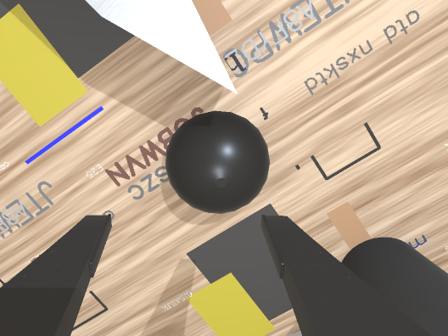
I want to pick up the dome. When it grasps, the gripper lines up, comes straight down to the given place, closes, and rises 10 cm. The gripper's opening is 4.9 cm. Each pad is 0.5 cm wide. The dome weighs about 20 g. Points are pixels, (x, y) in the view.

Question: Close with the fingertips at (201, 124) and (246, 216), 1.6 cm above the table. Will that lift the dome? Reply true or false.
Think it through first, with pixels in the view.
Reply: Way in: clear.
The fingers overlap it by 0.9 cm from their tips.
They meet a corner or a slope.
That's too steep for friction to hold.
Answer: false
